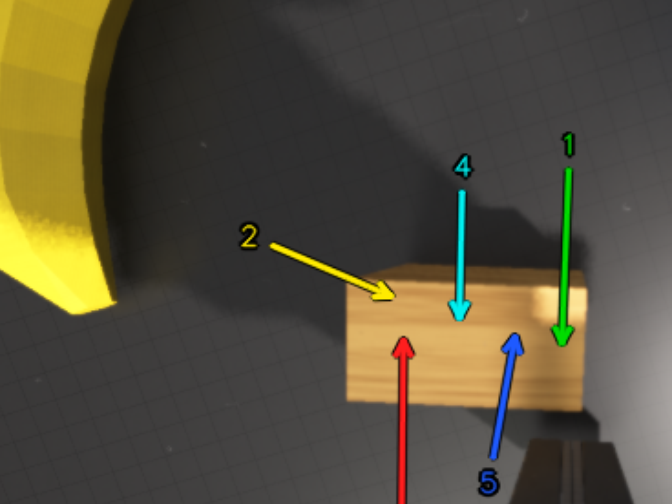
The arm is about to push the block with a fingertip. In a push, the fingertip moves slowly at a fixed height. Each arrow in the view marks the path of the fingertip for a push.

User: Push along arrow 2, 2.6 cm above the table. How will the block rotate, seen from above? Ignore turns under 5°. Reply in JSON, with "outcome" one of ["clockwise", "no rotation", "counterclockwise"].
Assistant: {"outcome": "no rotation"}
